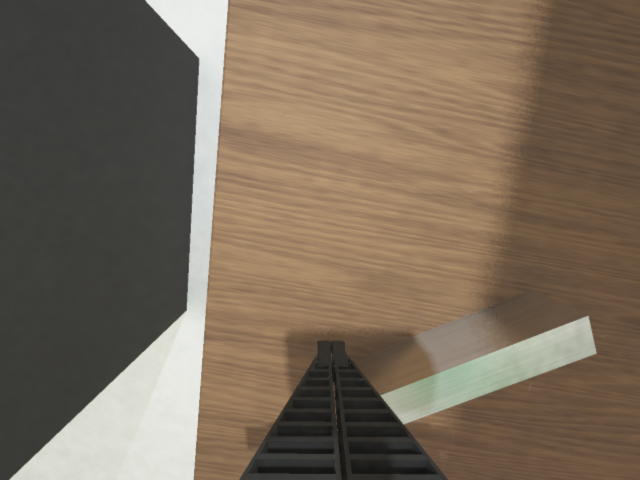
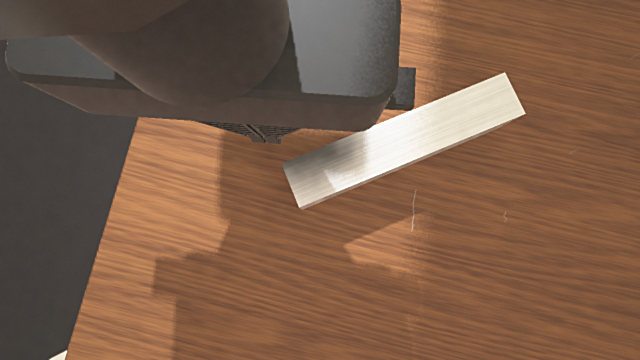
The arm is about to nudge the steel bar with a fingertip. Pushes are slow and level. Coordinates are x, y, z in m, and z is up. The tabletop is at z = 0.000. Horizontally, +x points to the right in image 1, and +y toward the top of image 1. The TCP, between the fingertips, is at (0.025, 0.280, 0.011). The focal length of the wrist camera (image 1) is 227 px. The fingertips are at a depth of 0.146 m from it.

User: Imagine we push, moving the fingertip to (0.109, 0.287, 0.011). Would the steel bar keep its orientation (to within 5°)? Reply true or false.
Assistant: true

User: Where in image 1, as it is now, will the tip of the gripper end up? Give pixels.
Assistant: (462, 337)
